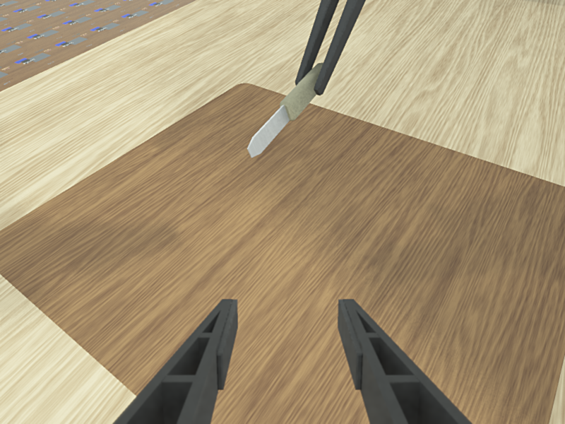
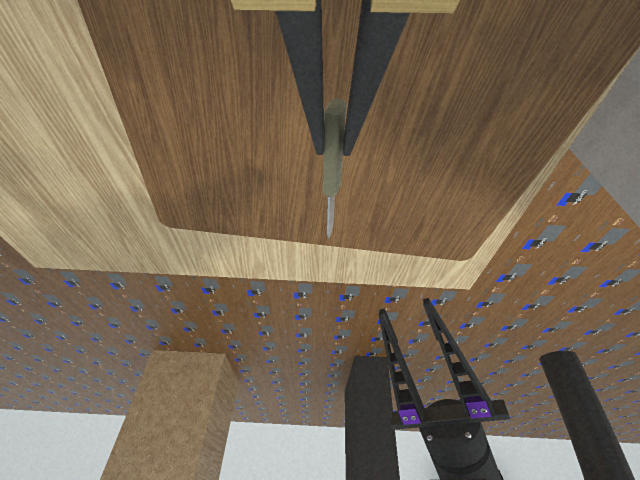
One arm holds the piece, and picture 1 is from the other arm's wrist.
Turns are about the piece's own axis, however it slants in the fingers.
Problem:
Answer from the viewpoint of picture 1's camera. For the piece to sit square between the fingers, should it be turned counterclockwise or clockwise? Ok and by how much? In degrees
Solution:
clockwise, 17°

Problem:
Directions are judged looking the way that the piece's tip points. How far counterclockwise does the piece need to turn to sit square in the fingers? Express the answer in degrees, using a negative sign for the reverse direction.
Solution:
17

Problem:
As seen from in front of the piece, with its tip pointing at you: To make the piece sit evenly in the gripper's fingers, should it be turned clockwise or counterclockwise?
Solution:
clockwise
